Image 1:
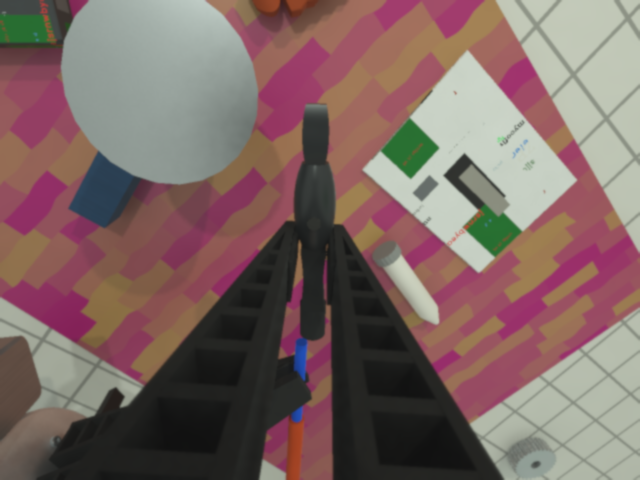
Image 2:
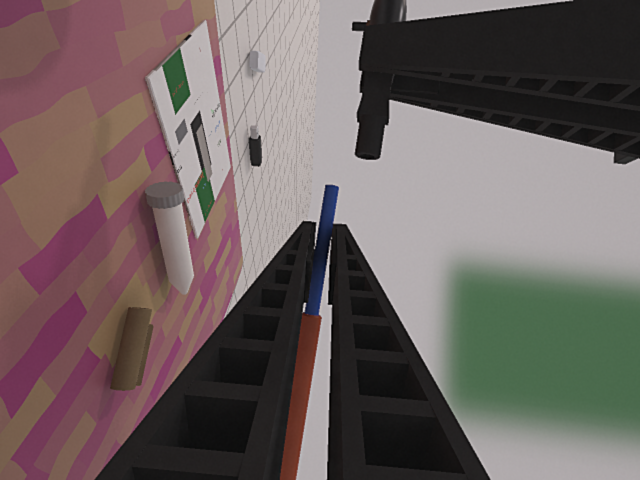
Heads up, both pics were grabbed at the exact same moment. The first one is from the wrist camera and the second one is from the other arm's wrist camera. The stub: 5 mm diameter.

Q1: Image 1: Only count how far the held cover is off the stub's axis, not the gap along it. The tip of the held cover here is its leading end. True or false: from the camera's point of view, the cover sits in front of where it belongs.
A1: True
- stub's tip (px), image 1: (301,342)
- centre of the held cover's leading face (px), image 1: (312,332)
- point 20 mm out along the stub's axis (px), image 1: (304,302)
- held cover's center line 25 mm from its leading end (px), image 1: (313,275)
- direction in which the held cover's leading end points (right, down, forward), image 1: [-0.02, 0.91, 0.41]
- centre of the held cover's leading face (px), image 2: (367,156)
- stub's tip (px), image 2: (332,186)
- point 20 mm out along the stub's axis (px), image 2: (340,132)
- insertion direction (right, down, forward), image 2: [-0.16, 0.98, -0.09]
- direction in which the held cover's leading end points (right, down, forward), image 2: [-0.15, 0.99, -0.04]
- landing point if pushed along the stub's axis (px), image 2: (361,192)
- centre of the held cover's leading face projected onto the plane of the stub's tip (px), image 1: (310,360)
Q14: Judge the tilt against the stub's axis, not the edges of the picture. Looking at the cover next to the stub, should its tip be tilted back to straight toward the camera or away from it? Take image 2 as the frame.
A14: Its tip should be tilted back toward the camera.
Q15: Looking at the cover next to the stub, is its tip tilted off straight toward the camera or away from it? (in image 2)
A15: Its tip is tilted off away from the camera.
